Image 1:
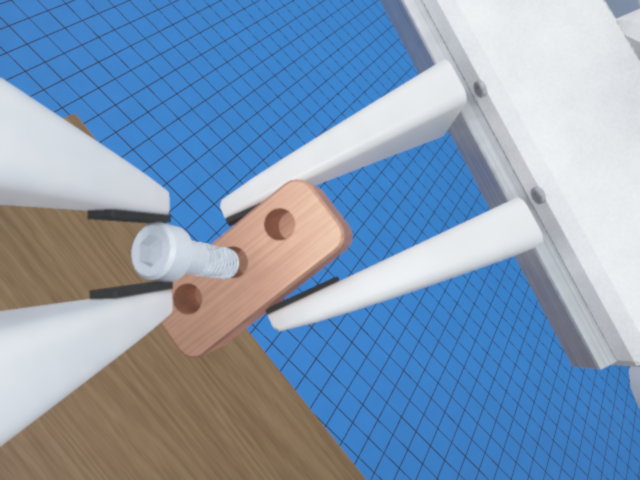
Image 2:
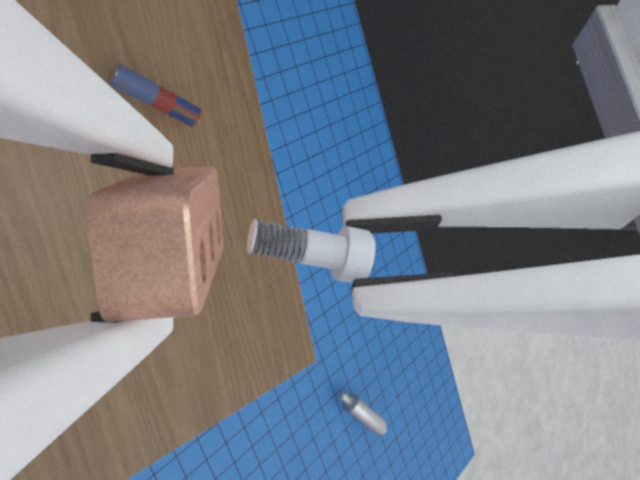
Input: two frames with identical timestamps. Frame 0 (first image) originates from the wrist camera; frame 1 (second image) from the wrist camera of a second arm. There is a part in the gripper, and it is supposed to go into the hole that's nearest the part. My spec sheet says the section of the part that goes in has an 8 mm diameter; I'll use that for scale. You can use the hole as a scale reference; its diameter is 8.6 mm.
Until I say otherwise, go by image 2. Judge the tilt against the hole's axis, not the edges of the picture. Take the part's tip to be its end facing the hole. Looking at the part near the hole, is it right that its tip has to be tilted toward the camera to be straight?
No
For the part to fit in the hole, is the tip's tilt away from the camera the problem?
No
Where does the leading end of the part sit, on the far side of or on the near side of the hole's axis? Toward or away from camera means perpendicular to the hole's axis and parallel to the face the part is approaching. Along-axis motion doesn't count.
Near side
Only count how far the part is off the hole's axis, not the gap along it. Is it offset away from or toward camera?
Toward
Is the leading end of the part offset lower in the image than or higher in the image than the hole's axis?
Higher
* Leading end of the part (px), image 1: [226, 264]
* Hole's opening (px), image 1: [232, 262]
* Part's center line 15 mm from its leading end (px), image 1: [187, 257]
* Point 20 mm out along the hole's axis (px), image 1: [202, 265]
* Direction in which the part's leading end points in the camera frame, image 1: [0.45, 0.15, 0.88]
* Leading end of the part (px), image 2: [250, 236]
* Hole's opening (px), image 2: [211, 242]
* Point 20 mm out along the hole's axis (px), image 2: [303, 236]
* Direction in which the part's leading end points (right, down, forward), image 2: [-0.95, -0.18, -0.25]
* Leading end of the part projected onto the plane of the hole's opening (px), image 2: [210, 238]
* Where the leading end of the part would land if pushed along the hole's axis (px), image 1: [238, 262]
